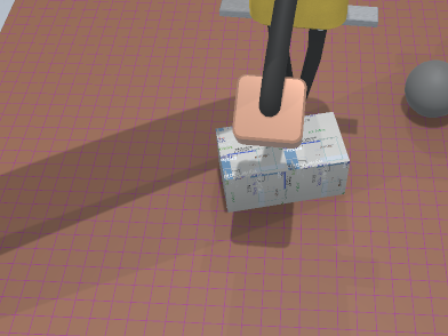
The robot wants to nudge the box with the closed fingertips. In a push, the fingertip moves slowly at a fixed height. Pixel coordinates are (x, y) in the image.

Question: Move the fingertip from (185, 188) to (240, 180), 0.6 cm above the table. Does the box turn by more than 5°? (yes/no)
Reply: no

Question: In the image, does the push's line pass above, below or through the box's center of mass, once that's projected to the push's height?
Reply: Through it

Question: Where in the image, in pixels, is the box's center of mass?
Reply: (280, 161)

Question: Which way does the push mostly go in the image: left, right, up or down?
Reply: right
